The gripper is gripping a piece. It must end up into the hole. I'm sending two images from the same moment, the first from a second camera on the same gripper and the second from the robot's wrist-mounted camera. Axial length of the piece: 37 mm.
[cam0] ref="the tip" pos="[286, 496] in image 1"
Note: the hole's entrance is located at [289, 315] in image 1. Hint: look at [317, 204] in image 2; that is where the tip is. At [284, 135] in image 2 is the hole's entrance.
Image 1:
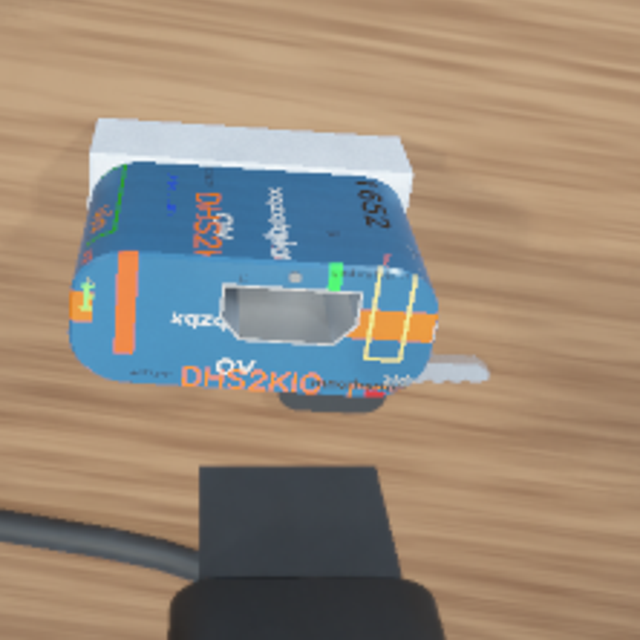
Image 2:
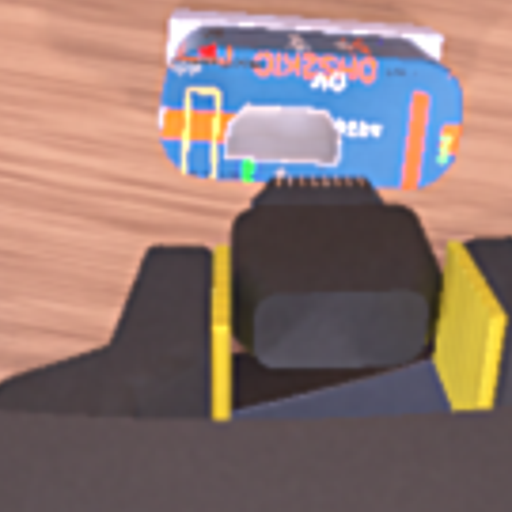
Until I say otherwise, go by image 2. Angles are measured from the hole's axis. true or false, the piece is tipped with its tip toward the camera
true

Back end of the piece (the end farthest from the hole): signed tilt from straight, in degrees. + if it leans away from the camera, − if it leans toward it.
3.6°

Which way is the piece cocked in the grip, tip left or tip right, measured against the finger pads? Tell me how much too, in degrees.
0.8° right

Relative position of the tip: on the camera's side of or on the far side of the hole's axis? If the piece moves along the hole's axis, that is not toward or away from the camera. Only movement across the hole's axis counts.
Far side

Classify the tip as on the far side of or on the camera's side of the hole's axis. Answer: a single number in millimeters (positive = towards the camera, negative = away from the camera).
-2.9

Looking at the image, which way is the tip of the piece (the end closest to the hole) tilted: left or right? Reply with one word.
right

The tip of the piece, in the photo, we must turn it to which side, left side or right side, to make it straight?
left

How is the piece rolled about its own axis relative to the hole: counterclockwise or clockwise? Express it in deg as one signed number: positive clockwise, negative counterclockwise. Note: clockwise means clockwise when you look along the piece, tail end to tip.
-3.9

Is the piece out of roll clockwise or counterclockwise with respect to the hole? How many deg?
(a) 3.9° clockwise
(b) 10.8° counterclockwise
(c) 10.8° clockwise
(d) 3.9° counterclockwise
d

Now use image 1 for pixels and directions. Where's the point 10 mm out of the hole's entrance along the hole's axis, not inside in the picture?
[295, 366]

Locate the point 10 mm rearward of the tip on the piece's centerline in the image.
[295, 578]

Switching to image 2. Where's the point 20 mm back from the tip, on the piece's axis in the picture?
[328, 264]

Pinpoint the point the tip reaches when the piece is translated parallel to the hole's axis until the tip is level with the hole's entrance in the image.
[301, 144]

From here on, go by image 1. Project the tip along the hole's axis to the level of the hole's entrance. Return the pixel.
[268, 305]
